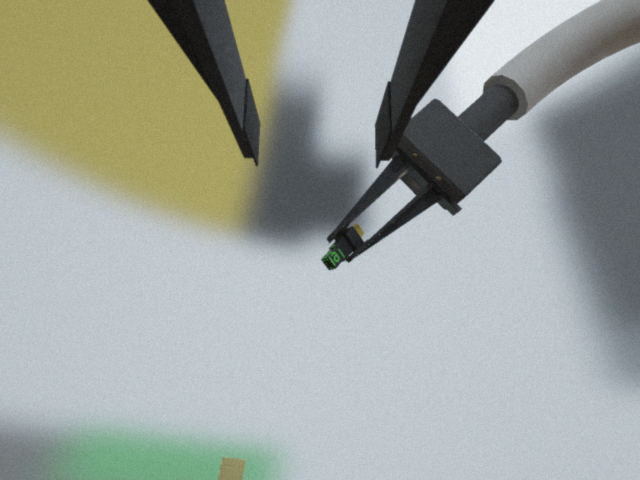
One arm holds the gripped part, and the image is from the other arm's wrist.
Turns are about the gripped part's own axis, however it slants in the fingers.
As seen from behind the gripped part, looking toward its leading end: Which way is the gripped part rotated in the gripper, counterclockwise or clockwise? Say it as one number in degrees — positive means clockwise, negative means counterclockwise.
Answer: -20
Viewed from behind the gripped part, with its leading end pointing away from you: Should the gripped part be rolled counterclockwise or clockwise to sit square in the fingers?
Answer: Clockwise
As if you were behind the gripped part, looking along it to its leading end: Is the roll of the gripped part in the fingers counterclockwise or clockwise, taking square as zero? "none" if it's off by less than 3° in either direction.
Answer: Counterclockwise
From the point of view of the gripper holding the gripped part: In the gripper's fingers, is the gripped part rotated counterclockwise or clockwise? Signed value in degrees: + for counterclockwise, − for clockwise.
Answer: 20
